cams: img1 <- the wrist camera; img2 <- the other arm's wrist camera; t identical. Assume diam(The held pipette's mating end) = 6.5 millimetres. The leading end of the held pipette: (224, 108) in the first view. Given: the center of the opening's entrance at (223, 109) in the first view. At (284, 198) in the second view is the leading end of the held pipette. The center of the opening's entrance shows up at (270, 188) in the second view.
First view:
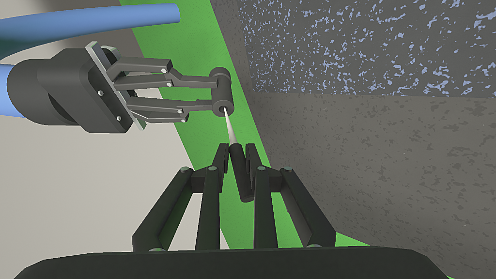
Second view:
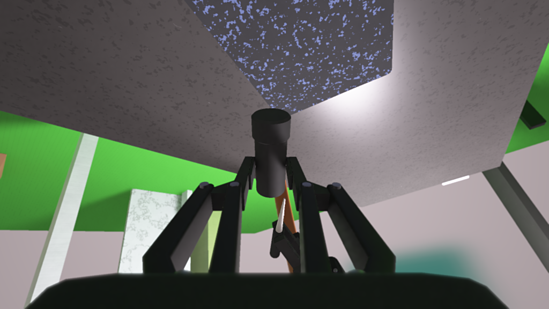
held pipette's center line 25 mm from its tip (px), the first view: (230, 128)
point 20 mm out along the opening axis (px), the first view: (224, 123)
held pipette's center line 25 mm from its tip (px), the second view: (281, 217)
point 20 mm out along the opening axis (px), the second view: (270, 206)
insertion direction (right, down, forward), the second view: [0.02, -0.85, -0.52]
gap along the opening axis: 12.3 mm
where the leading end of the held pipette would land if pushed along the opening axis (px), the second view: (285, 187)
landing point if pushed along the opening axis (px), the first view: (223, 99)

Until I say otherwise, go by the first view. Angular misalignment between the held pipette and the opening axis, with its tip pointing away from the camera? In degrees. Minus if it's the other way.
-4

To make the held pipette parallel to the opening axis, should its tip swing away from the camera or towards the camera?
away

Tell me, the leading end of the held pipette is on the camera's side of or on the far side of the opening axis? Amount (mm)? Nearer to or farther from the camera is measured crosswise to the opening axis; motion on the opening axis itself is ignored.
11.7 mm to the camera's side

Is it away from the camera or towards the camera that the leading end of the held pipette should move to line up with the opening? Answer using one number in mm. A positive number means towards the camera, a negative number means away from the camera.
-11.7

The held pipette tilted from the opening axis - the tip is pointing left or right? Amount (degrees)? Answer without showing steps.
6° left

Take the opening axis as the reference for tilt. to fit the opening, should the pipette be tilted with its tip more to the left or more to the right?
right
